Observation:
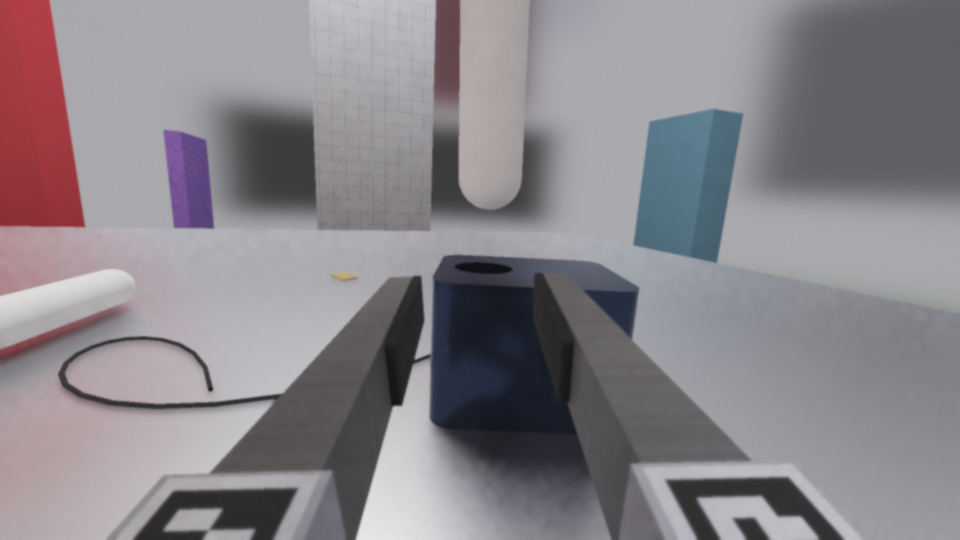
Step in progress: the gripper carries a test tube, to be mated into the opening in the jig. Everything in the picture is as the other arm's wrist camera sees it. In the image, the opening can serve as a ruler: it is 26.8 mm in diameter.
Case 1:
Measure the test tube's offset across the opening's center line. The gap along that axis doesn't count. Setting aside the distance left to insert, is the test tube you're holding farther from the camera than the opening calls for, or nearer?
Nearer
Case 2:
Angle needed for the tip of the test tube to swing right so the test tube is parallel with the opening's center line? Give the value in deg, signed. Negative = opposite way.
-2
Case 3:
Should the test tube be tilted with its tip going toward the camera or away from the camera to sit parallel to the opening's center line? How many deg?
0 degrees
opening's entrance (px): x=483, y=267
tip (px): x=489, y=208
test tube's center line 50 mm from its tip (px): x=492, y=77
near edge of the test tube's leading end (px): x=489, y=209
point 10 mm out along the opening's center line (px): x=484, y=246
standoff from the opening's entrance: 27.2 mm
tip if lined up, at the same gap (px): x=486, y=207
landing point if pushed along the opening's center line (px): x=485, y=273
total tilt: 2 degrees
